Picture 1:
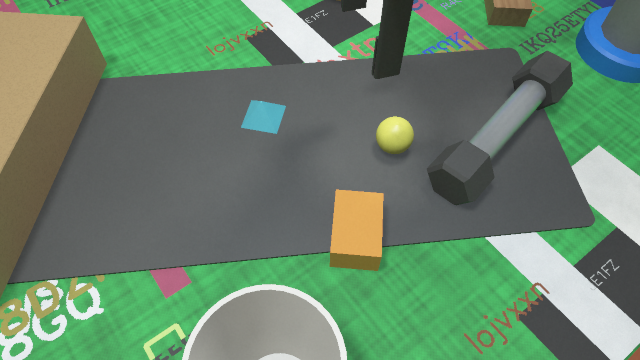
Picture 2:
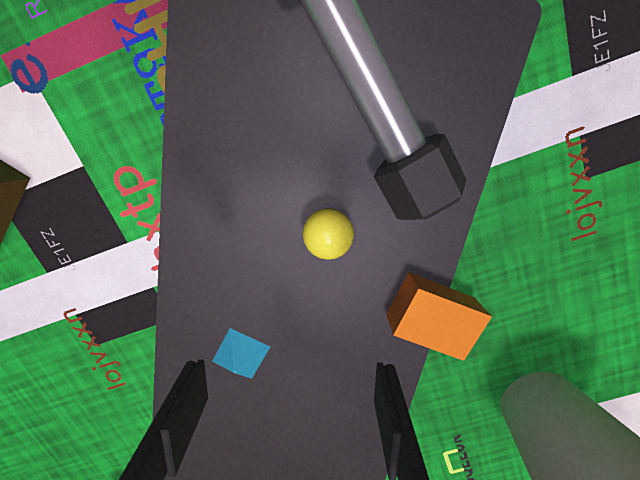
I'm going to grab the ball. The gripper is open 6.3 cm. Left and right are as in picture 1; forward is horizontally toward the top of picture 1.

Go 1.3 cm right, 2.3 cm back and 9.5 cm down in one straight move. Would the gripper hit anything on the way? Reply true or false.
false
